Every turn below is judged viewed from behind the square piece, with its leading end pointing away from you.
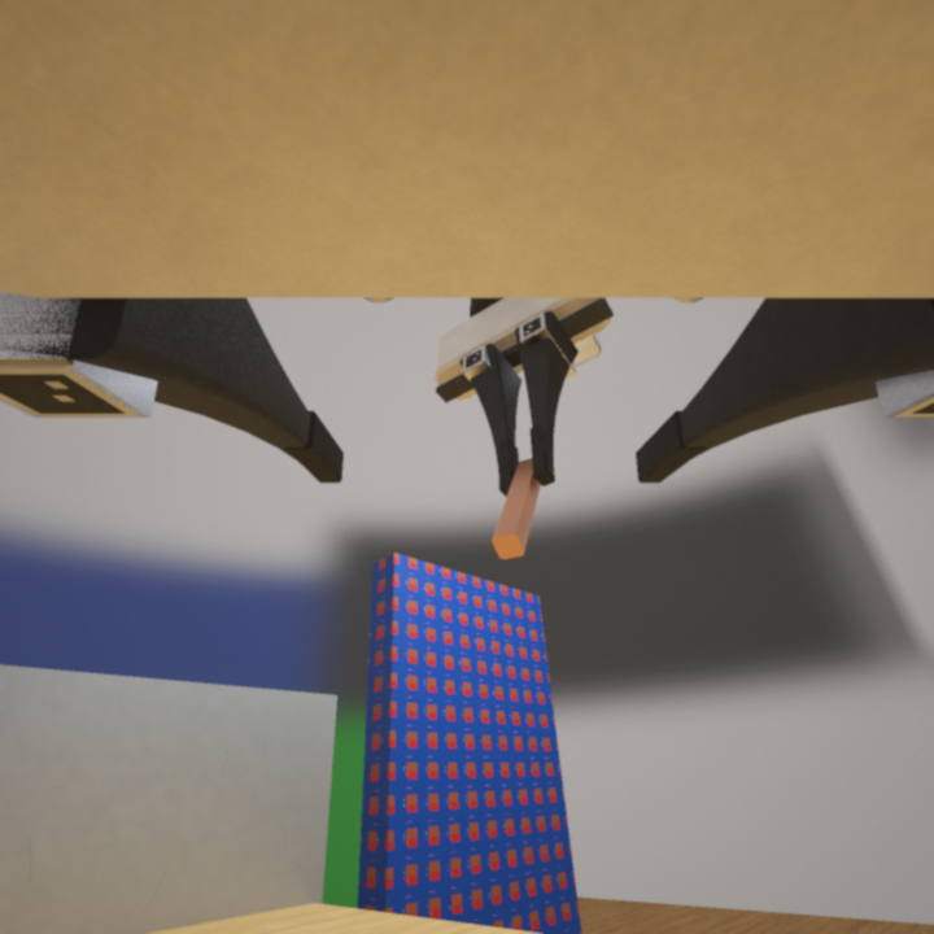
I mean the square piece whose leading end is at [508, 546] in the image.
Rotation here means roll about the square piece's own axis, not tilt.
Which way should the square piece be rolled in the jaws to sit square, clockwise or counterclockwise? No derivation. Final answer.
clockwise
